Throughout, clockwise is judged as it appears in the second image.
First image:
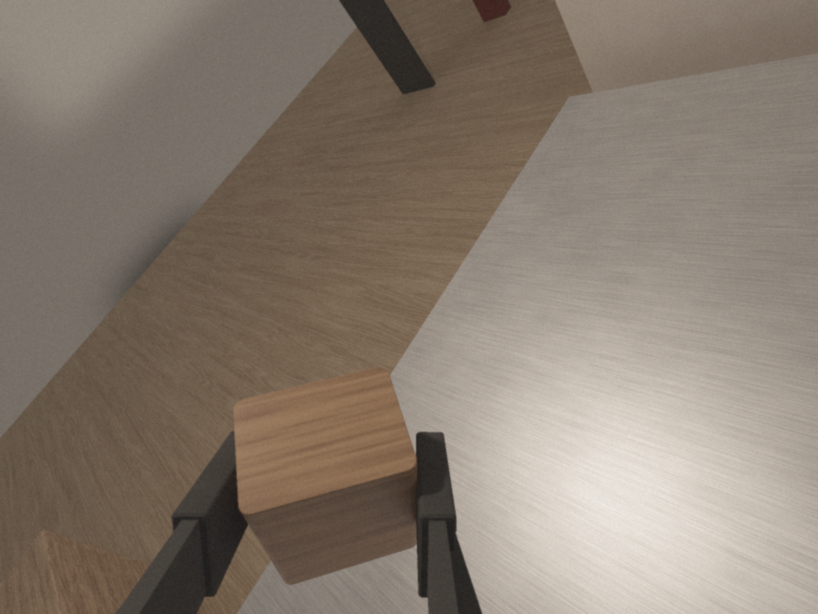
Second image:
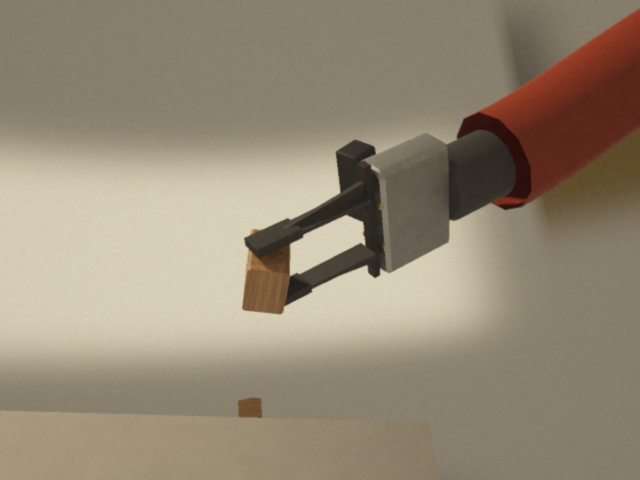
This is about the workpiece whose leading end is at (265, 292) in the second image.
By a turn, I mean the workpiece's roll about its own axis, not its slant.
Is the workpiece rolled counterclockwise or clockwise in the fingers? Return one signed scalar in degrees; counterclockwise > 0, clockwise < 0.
-16
